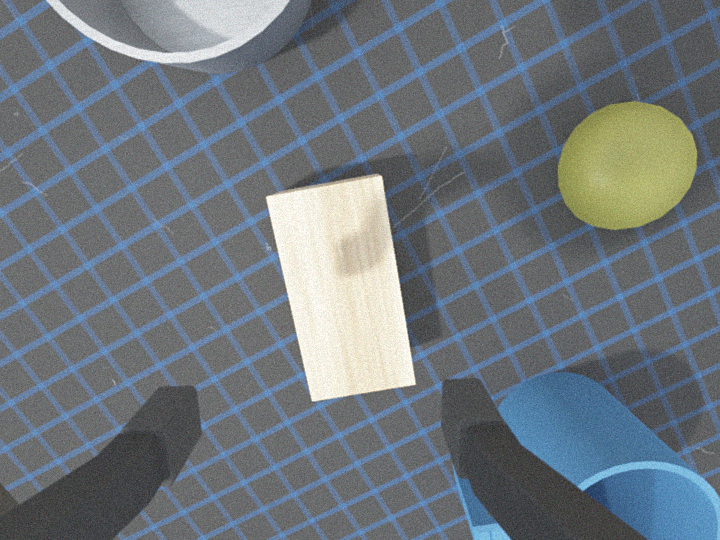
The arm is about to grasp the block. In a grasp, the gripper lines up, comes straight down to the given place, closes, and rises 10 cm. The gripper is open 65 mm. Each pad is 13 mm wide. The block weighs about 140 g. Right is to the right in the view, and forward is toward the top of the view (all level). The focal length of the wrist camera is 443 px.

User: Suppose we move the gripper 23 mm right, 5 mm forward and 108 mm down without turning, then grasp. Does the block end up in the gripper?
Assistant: No

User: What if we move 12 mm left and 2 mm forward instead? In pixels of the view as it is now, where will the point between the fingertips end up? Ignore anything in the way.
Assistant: [275, 401]

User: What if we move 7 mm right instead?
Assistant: [345, 407]
